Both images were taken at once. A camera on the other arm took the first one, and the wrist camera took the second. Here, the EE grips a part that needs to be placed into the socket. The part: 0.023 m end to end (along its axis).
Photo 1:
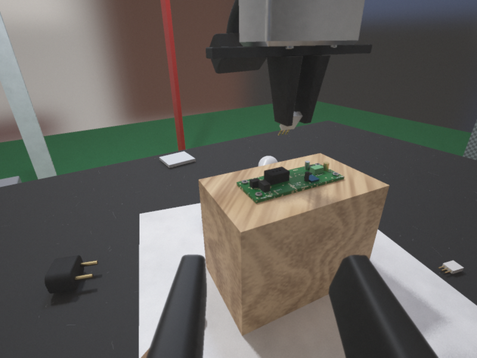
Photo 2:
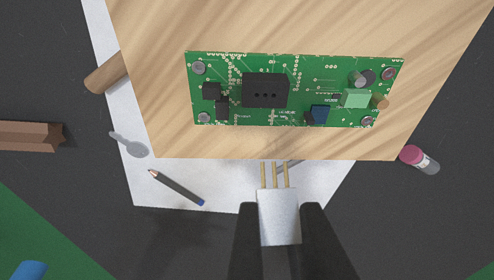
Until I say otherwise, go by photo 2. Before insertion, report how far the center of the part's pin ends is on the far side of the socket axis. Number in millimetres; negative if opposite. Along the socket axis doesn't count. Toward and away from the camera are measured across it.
4.4
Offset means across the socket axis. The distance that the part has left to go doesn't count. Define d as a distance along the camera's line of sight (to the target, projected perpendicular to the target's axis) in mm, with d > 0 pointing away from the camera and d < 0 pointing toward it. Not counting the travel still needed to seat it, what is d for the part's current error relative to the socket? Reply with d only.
4.4
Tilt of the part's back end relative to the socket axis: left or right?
left
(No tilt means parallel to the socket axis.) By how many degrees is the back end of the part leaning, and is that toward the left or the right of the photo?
5°, toward the left.
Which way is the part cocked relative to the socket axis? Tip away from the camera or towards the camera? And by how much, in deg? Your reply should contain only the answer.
35 deg towards
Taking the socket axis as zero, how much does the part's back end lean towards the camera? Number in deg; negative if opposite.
-35
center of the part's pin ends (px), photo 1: [282, 134]
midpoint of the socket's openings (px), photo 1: [276, 170]
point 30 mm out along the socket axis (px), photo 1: [278, 137]
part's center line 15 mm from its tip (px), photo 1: [290, 121]
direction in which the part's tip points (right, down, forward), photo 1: [-0.28, 0.52, 0.81]
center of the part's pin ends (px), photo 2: [273, 161]
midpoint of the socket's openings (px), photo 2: [265, 95]
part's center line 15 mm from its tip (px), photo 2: [277, 213]
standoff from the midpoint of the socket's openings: 33.8 mm
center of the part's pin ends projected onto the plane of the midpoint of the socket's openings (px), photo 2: [264, 105]
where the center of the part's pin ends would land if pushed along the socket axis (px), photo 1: [280, 172]
